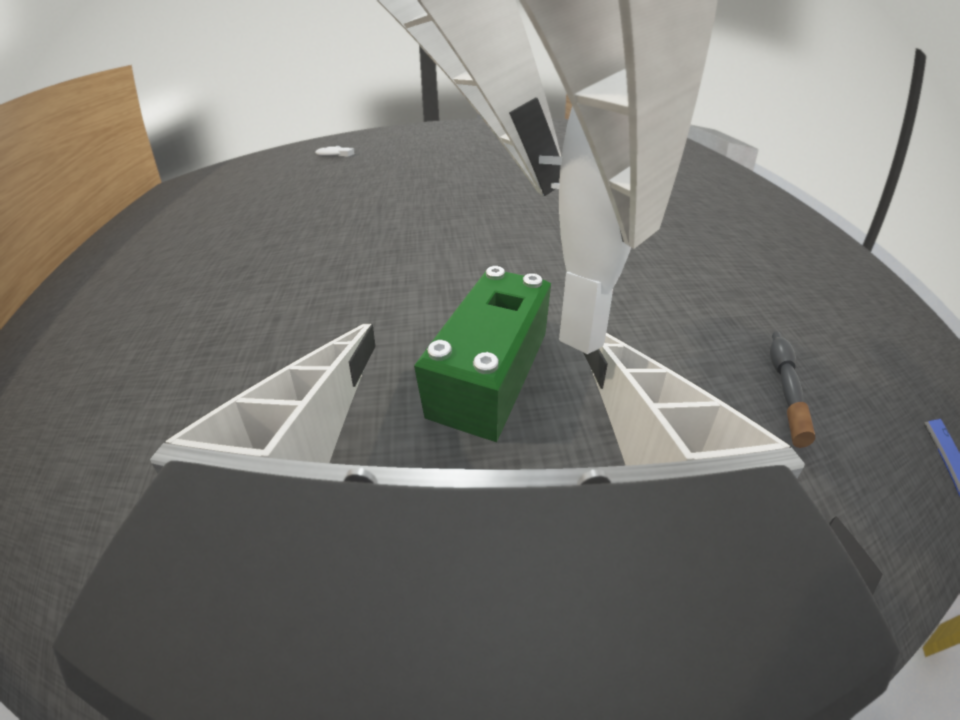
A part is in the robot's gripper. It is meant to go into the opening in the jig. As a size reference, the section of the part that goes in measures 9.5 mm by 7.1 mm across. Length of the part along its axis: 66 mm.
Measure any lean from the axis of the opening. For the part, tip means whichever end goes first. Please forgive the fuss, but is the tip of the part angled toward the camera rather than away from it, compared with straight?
Yes
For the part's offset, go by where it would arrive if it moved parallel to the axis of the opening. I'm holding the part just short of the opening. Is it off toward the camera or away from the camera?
It's off toward the camera.
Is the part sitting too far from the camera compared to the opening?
No
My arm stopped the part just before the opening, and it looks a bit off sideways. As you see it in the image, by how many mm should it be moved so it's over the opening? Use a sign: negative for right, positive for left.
+22.9 mm
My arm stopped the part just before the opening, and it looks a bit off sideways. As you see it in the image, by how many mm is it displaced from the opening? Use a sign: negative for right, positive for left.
-22.9 mm
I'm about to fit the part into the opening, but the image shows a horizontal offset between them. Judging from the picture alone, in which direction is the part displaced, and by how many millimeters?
Right, 22.9 mm.
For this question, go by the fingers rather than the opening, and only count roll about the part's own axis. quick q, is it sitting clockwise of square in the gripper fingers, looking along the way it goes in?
no
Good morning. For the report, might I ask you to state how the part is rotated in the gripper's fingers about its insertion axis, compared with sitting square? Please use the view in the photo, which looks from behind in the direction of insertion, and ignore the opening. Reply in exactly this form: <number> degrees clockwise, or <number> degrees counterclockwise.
10.1 degrees counterclockwise
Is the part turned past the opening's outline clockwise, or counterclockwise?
clockwise
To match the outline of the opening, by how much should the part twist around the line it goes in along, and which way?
Anticlockwise, 28.8°.
